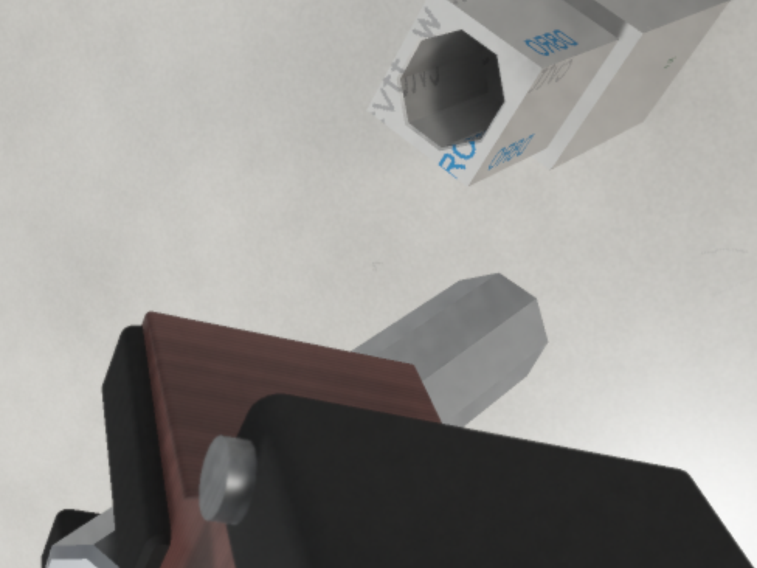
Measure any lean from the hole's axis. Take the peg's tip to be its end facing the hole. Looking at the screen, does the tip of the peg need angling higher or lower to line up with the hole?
Lower
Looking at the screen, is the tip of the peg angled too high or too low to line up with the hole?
Too high
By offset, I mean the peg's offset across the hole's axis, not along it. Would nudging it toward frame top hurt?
No
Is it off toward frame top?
No
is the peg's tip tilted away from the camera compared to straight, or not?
no
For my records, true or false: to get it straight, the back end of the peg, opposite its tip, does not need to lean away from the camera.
True
